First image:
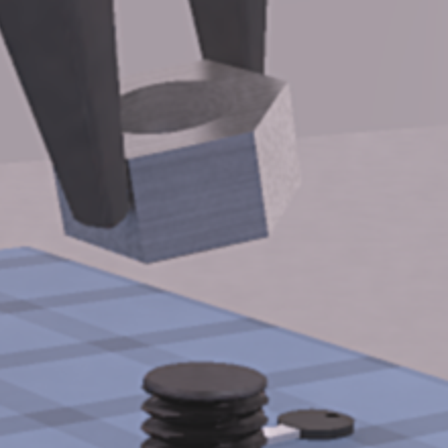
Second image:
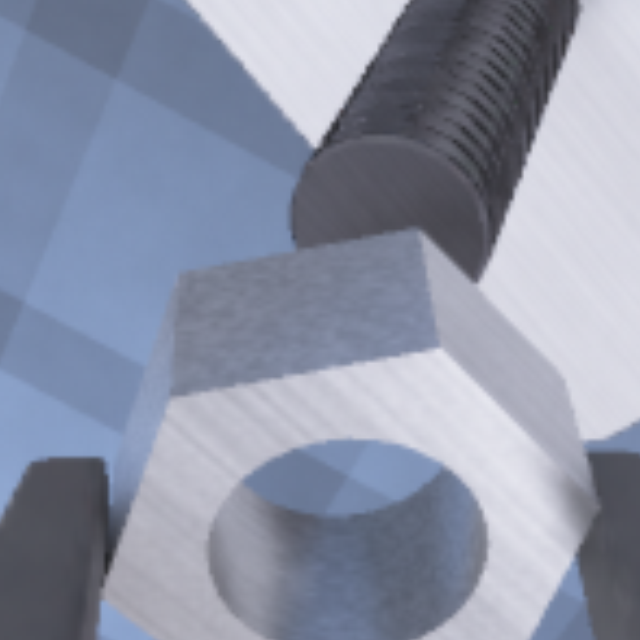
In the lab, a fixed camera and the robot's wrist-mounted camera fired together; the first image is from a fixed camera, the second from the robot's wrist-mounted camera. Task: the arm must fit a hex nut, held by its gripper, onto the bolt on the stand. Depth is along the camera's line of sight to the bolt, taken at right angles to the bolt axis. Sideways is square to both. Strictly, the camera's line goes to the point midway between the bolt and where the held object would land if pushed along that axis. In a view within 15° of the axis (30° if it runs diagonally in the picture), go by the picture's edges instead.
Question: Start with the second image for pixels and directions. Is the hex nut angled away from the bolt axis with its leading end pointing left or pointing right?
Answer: left

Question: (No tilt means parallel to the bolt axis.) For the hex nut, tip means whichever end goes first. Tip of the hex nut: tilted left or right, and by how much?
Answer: Left by 16°

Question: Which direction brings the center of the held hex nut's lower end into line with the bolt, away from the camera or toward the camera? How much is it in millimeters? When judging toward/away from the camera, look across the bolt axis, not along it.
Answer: toward, 2.5 mm

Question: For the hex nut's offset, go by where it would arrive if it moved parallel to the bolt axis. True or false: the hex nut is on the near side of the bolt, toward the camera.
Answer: False

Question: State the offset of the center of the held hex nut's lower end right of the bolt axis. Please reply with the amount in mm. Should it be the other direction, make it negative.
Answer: 3.0

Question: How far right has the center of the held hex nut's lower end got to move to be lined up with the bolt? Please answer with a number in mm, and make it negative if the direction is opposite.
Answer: -3.0
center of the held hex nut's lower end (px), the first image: [184, 209]
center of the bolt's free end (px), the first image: [205, 376]
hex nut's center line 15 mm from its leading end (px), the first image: [170, 119]
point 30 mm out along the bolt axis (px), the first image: [210, 183]
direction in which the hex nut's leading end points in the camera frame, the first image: [0.12, 0.91, 0.41]
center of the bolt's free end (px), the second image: [387, 232]
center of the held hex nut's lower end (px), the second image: [338, 416]
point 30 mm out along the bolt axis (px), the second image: [301, 406]
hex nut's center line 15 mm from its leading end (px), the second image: [347, 534]
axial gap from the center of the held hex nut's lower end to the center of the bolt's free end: 25.8 mm
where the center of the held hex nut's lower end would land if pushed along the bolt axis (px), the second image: [406, 267]
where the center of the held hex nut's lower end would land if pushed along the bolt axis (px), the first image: [180, 375]

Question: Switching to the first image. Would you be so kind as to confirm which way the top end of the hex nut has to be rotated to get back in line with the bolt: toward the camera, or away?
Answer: Away

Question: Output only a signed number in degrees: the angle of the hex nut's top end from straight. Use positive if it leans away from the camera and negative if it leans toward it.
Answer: -14
